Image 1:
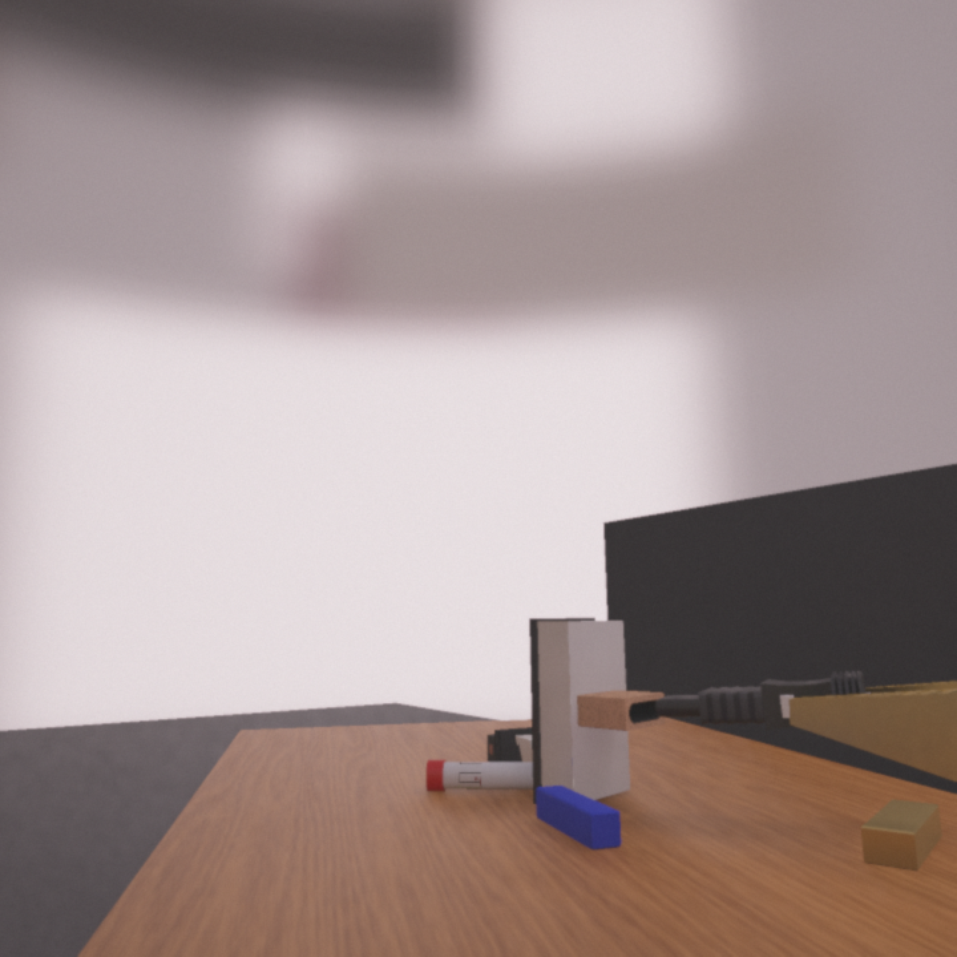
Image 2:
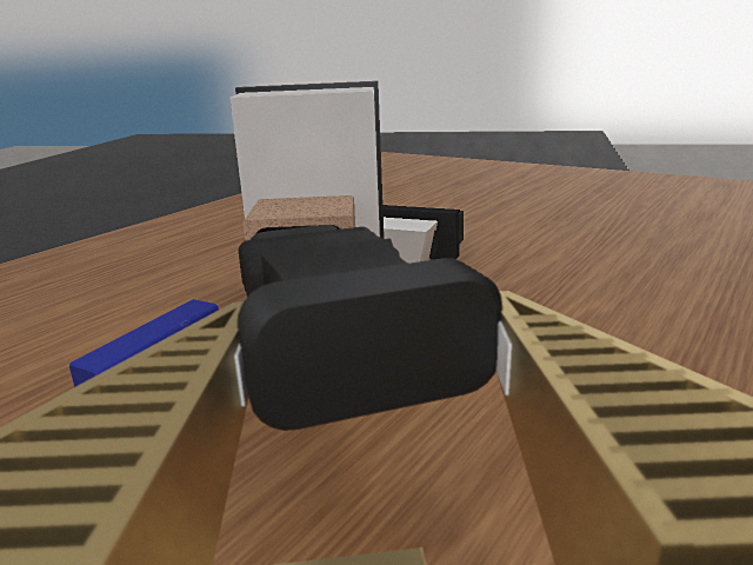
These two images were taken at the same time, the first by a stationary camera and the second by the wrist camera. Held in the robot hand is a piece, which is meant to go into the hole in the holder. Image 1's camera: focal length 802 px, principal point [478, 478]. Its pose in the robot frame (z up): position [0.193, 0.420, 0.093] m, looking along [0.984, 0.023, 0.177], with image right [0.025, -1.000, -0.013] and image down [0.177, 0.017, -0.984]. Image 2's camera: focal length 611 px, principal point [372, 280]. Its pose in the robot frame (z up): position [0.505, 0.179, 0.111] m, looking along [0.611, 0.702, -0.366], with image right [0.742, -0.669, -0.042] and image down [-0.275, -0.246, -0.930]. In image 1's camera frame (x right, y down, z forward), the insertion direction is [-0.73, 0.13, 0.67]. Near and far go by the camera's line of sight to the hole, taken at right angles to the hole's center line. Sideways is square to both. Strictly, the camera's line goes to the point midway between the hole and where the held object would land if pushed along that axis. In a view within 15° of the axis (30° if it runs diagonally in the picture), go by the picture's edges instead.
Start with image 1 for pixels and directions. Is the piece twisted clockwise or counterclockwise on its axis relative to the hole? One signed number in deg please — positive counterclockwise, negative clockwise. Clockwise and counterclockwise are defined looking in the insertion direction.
0

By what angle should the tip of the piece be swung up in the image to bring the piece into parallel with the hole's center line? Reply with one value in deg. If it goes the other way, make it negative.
5

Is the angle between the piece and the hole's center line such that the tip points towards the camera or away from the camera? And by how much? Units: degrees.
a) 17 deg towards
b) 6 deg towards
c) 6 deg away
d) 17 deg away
a

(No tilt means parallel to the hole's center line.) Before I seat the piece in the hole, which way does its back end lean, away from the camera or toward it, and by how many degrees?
Away from the camera, by 17 degrees.

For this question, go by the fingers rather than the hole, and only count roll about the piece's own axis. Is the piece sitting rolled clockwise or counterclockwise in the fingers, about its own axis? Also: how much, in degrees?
Counterclockwise, 1 deg

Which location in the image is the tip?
[662, 706]

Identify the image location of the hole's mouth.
[645, 711]

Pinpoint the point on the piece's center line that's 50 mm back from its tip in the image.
[767, 703]

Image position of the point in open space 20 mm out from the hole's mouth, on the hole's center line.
[681, 713]

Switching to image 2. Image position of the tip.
[294, 240]

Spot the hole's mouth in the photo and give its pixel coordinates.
[299, 240]

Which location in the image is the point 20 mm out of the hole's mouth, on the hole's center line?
[292, 259]

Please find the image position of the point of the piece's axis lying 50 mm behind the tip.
[330, 286]

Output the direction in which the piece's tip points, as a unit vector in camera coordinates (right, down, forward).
[-0.30, -0.29, 0.91]

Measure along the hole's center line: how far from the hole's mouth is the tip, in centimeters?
1.02 cm

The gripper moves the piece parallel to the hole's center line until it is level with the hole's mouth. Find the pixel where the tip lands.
[297, 231]

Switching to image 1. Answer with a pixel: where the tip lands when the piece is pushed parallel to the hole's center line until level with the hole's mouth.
[645, 704]

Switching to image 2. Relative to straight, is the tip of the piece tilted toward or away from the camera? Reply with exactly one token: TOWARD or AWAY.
AWAY
